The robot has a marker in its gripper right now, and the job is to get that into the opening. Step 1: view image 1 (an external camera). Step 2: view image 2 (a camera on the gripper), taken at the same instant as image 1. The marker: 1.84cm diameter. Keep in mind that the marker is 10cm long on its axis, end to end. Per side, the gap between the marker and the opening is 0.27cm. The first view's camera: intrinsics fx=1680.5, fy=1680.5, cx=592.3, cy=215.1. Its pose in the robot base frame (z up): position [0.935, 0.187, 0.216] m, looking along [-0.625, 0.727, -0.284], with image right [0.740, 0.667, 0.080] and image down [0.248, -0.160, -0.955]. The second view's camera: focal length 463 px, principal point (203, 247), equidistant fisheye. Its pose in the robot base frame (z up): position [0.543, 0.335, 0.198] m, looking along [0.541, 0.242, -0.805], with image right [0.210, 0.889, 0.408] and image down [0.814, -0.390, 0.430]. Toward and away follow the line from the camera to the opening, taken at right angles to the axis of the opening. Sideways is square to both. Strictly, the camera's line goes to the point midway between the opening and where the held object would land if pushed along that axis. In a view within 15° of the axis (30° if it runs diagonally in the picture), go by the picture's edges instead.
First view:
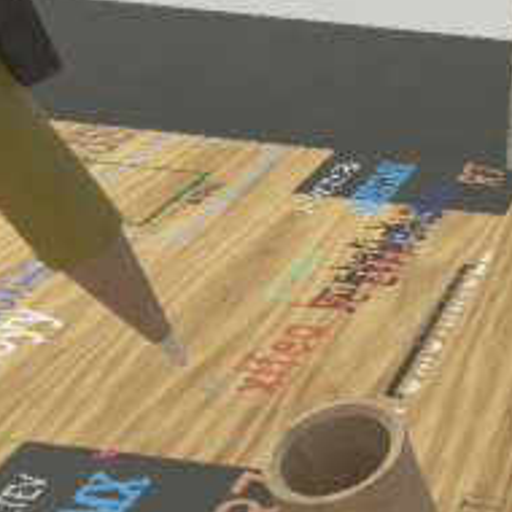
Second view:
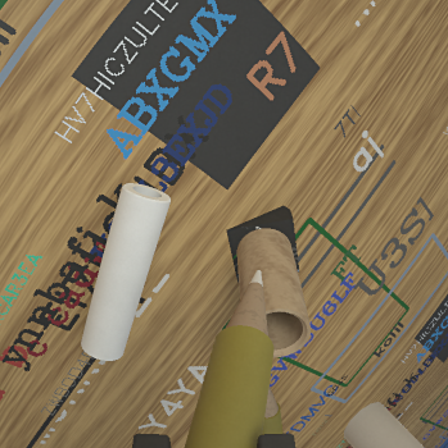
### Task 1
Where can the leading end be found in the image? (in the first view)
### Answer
(185, 363)
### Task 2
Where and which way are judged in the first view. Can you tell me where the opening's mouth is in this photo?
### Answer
(333, 449)
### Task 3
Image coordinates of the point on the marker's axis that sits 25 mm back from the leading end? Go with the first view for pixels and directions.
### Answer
(123, 287)
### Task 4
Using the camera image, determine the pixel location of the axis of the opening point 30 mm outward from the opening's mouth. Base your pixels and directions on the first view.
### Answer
(286, 340)
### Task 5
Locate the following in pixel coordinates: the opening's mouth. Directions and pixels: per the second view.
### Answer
(277, 334)
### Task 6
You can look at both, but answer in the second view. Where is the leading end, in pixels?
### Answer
(258, 272)
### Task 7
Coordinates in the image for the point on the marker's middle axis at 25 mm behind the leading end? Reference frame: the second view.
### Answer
(250, 315)
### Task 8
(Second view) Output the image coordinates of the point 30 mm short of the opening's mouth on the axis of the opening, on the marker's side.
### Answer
(284, 386)
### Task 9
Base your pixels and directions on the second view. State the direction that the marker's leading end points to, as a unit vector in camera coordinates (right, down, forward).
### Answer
[0.20, -0.53, 0.82]
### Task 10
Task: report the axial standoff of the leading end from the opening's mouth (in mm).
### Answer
8.8
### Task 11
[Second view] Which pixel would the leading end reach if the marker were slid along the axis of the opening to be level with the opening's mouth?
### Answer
(256, 258)
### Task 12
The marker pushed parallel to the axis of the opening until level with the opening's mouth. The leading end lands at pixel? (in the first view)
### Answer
(199, 393)
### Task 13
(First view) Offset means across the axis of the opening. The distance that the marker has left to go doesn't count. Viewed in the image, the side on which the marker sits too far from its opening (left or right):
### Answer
Left
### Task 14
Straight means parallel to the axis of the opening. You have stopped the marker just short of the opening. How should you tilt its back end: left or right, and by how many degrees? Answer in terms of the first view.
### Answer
Right, 11°
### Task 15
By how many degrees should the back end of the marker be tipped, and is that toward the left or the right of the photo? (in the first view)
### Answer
11°, toward the right.
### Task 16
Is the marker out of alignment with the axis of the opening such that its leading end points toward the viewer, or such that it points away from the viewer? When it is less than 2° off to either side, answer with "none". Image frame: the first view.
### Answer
none
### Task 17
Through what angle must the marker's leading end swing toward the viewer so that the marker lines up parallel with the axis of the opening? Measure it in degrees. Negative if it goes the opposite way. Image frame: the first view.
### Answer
1
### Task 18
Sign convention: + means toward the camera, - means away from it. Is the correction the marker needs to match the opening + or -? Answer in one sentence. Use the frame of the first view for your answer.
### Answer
The correction is +.
